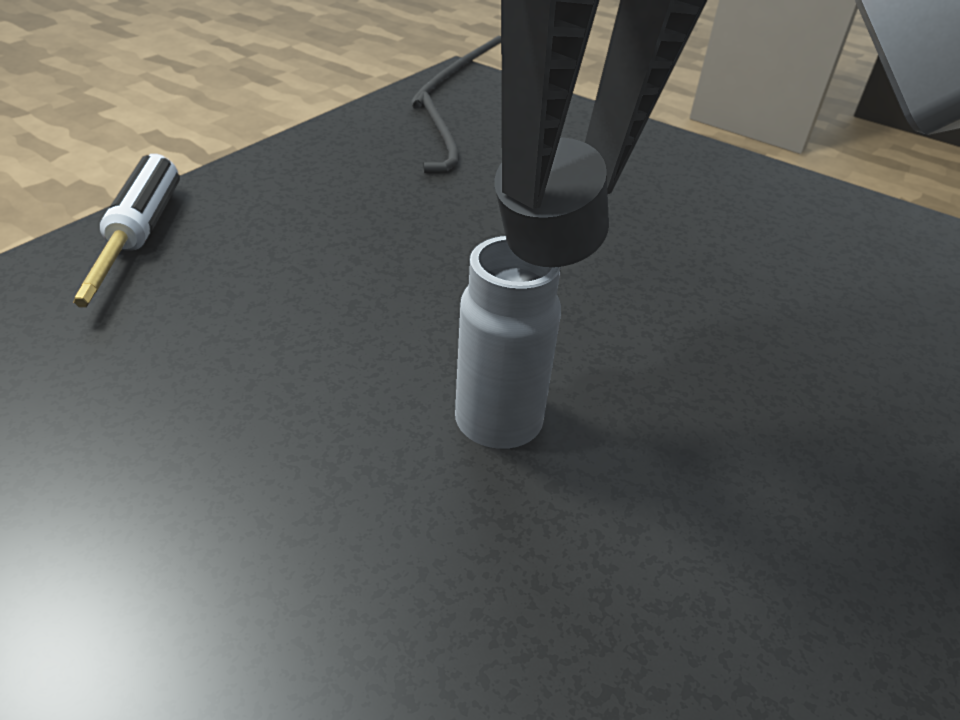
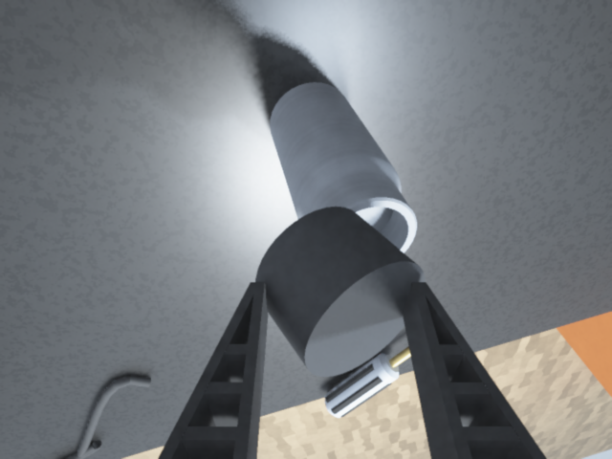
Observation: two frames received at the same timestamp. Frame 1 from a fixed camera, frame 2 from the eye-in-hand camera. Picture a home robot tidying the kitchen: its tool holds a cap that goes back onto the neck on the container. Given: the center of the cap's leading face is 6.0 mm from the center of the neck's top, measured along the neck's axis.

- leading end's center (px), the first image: (556, 227)
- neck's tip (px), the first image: (515, 259)
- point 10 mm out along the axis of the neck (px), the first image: (518, 233)
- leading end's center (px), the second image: (313, 261)
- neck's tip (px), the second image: (368, 240)
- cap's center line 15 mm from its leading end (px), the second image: (346, 298)
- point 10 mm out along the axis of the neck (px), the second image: (380, 265)
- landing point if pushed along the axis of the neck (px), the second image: (308, 246)
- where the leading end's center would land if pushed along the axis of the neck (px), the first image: (554, 242)

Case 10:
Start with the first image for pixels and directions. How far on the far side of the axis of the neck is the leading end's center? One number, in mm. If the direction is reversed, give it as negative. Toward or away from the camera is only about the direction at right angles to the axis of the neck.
13.0

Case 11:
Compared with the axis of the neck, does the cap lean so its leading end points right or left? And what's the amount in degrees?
11° right

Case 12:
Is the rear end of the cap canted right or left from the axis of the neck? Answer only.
left

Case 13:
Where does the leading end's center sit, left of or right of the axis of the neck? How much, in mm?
12.2 mm right

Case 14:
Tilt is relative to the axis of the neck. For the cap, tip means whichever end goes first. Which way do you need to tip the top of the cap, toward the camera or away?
away

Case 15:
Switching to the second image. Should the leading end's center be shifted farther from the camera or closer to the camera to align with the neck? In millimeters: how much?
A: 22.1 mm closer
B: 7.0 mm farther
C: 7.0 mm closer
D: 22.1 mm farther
B

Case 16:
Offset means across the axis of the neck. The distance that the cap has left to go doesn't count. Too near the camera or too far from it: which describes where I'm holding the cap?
Too near the camera.
